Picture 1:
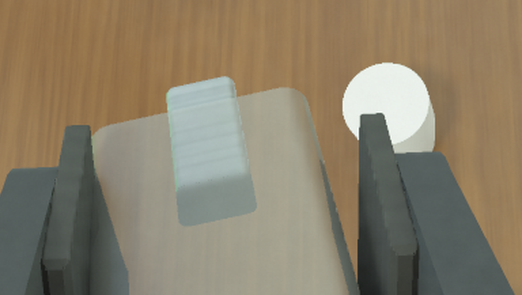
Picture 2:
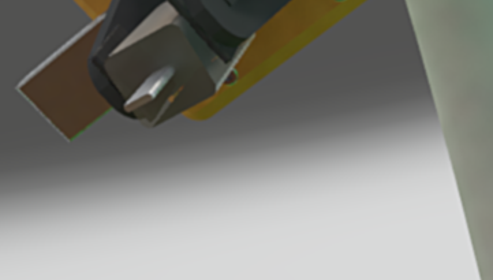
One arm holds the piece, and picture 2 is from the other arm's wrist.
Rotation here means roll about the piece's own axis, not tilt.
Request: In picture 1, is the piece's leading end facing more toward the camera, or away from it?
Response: Away
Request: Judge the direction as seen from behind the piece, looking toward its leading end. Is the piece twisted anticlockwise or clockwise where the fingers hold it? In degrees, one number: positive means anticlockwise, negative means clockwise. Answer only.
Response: 9
